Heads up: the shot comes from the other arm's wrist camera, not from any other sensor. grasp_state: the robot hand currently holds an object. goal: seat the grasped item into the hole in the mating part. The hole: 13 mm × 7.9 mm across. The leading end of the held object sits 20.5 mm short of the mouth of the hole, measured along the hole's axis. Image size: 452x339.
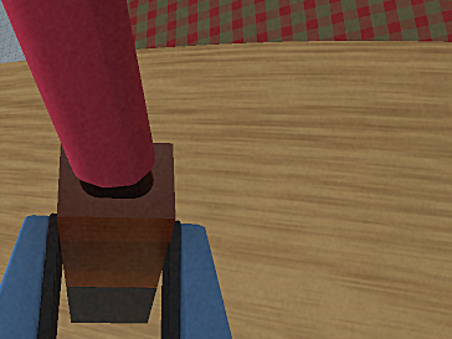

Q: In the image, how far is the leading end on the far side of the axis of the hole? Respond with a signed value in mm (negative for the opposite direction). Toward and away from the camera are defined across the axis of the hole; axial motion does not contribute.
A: -10.7
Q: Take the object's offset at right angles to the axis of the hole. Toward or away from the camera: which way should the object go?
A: Away from the camera
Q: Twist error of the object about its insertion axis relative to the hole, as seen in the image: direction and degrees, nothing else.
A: counterclockwise 2°
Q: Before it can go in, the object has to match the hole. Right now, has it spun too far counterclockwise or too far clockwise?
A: counterclockwise
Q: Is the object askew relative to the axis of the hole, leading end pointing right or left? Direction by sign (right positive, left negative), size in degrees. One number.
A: +10
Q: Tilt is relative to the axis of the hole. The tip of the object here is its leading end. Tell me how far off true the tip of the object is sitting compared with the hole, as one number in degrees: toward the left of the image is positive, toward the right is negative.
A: -10°
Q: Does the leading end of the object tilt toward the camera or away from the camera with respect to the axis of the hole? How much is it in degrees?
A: away, 1°
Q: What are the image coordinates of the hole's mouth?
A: [116, 178]
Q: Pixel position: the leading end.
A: [117, 174]
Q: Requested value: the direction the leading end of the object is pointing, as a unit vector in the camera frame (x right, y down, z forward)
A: [0.10, 0.35, 0.93]
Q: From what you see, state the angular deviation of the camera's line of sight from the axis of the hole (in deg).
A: 29°
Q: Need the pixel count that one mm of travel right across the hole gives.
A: 5.8
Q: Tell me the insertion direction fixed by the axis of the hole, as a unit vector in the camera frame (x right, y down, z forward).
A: [-0.07, 0.36, 0.93]
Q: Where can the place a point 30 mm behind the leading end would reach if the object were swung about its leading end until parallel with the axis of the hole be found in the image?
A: [128, 28]
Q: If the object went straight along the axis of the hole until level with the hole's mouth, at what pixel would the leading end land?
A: [113, 234]
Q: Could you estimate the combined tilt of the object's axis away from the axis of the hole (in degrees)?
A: 10°
